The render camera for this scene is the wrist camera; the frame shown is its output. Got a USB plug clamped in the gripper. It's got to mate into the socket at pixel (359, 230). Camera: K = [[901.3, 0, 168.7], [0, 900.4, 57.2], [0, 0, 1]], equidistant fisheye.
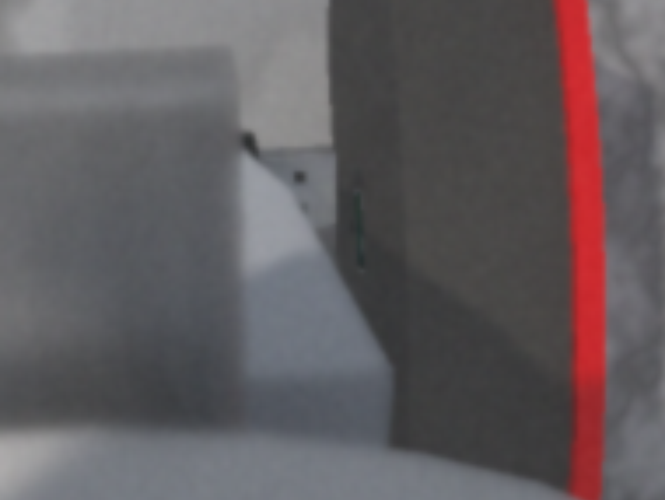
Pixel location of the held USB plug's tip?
[335, 185]

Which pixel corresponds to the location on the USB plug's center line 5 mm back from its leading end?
[302, 187]

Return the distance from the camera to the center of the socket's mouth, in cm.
14.9 cm

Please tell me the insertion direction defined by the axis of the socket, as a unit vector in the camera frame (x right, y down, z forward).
[1.00, -0.04, -0.02]

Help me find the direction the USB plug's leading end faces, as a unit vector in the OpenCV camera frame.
[1.00, -0.04, -0.02]

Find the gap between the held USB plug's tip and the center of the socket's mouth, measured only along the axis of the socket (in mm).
5.1 mm

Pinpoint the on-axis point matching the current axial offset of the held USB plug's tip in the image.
[328, 232]

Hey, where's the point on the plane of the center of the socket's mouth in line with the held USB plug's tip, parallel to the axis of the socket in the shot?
[367, 183]

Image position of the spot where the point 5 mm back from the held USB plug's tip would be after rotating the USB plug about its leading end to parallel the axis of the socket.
[302, 187]

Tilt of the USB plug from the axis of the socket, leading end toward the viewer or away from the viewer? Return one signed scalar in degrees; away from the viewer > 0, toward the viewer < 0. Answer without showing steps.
0

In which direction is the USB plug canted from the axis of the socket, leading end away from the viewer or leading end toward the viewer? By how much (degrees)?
0°

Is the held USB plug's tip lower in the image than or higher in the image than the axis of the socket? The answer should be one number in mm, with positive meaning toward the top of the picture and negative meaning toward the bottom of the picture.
7.3

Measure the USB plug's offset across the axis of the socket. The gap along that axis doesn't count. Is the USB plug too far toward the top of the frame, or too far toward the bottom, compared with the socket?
Too far toward the top

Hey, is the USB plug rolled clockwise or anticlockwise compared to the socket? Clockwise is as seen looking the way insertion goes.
clockwise

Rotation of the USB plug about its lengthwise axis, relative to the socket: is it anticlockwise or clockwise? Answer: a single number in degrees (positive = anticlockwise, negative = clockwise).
-23

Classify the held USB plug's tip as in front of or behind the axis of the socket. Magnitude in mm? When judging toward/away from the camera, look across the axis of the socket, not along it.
Hard to tell from this view: somewhere between 18.0 mm in front and 4.0 mm in front. I'd look again from closer, or from another side.

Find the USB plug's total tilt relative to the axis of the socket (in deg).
0°
